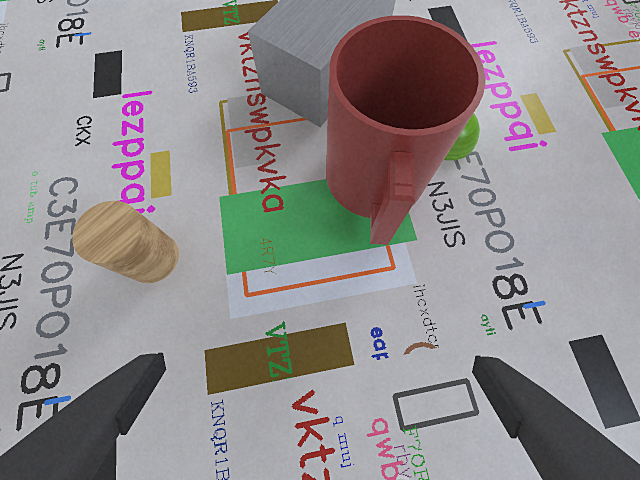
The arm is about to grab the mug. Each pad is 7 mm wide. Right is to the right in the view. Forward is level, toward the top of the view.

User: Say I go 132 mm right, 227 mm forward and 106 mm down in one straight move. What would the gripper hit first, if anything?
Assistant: The mug
